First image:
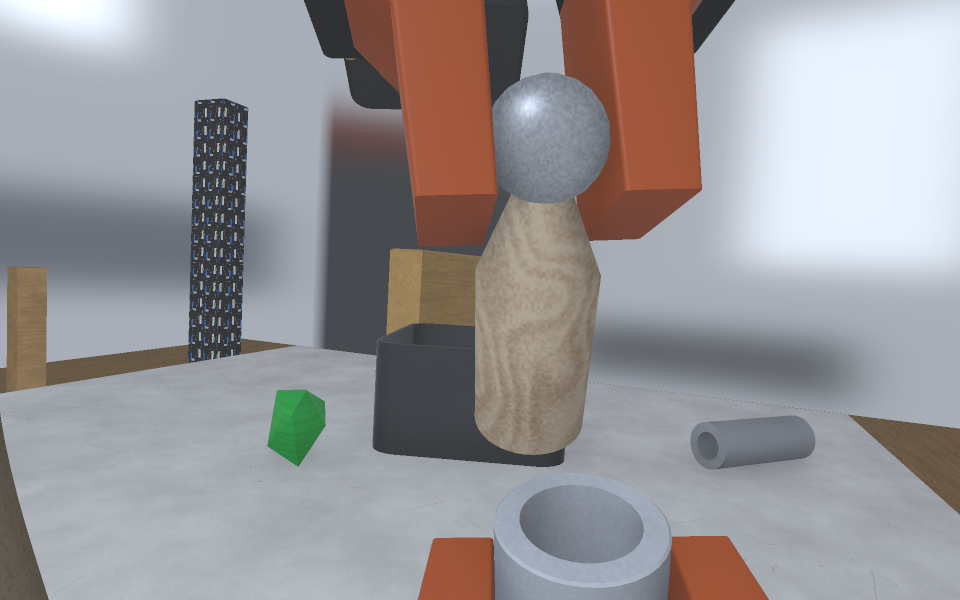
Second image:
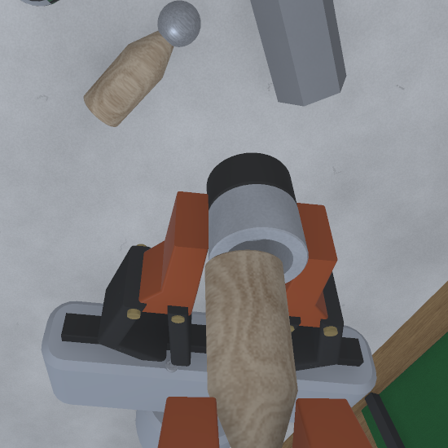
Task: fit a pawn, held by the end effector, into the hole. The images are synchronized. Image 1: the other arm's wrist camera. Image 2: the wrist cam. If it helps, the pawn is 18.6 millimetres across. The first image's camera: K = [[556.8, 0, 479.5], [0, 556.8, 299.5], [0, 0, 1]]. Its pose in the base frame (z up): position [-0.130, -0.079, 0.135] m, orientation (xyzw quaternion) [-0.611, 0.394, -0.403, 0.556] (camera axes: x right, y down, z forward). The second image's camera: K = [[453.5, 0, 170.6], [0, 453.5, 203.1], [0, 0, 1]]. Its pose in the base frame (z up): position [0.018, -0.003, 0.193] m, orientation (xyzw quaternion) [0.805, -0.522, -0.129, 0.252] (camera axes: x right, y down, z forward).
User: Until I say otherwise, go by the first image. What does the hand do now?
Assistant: Tilt the pawn's rear end 4° to the left and 14° away from the viewer, pivoting on its leading end. Move the pawn 8.8 mm to the right and 11.3 mm toward the viewer. Then slide it straight in.
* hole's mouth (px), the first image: (580, 520)
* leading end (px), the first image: (528, 418)
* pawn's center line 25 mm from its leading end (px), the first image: (536, 291)
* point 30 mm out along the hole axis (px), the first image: (584, 340)
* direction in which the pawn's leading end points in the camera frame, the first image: [-0.01, 0.87, 0.49]
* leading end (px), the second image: (243, 265)
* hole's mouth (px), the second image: (258, 261)
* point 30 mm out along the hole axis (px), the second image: (271, 363)
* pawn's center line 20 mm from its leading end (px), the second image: (249, 350)
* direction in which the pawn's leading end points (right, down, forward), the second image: [0.02, -0.85, 0.53]
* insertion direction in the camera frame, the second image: [0.04, -0.69, 0.72]
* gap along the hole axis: 11.6 mm
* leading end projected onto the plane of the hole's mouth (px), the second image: (239, 230)
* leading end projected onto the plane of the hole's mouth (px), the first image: (528, 477)
